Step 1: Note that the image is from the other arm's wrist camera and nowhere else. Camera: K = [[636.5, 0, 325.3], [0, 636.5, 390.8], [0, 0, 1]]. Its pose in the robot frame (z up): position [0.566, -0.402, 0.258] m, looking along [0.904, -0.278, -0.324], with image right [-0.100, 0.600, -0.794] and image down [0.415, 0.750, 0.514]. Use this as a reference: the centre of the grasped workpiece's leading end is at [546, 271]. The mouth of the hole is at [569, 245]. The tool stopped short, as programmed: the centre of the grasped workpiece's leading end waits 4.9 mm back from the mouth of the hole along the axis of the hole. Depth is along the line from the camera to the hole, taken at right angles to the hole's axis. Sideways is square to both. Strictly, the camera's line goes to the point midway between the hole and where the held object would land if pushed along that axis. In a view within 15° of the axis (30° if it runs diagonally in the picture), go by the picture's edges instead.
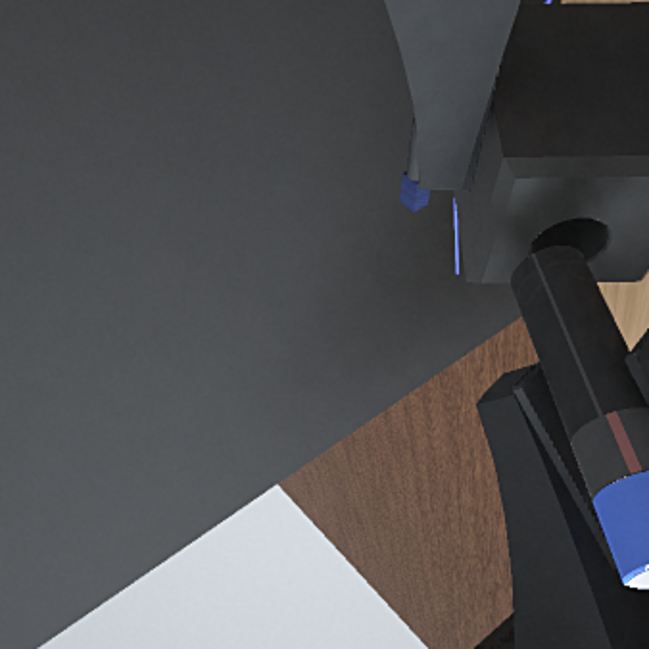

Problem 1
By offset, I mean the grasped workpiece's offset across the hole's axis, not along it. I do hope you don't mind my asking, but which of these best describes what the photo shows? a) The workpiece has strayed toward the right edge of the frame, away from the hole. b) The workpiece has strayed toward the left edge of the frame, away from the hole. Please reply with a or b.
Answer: b
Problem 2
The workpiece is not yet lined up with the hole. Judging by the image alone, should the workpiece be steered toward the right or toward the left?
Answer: Toward the right
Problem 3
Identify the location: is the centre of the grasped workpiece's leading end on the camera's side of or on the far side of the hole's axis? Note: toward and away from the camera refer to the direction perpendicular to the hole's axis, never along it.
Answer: camera's side
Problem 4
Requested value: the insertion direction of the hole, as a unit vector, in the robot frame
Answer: [0.06, -0.80, -0.60]
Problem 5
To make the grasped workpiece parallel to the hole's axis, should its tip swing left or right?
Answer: right
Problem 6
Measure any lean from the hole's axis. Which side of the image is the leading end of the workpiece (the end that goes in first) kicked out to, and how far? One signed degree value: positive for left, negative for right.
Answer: 8.2°
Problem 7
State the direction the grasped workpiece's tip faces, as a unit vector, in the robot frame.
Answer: [0.17, -0.84, -0.51]
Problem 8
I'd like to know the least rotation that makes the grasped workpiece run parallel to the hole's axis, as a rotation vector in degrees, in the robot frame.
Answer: [5, 4, -5]
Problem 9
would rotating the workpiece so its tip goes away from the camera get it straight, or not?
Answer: no
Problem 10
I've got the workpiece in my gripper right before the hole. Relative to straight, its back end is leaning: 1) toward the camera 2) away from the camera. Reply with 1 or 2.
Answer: 1
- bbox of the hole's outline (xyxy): [531, 219, 609, 269]
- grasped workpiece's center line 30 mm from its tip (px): [625, 455]
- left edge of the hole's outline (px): [531, 256]
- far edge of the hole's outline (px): [573, 267]
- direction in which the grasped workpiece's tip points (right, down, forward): [-0.11, -0.82, 0.56]
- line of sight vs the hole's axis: 52.5 degrees
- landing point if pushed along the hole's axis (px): [540, 244]
